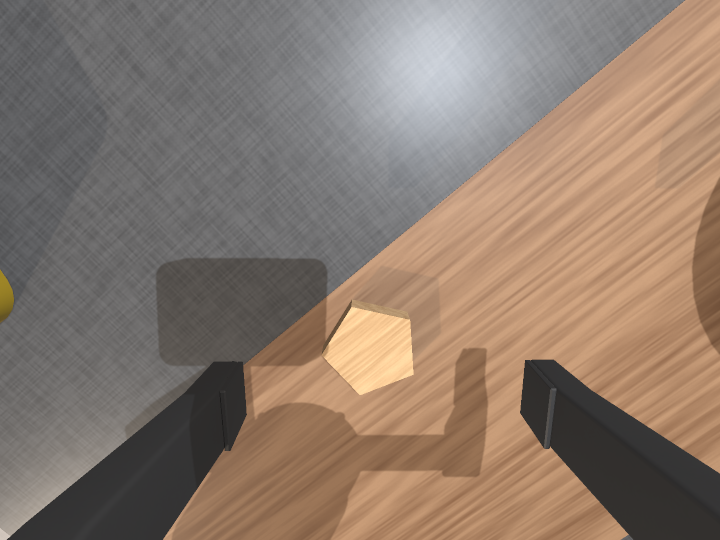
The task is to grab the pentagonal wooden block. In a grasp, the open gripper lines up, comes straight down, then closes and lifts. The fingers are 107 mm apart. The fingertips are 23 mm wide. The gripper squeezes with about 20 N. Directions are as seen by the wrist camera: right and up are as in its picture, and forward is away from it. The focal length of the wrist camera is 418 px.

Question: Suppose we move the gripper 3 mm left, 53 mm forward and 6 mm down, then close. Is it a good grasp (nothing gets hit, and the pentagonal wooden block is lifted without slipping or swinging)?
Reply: Yes.
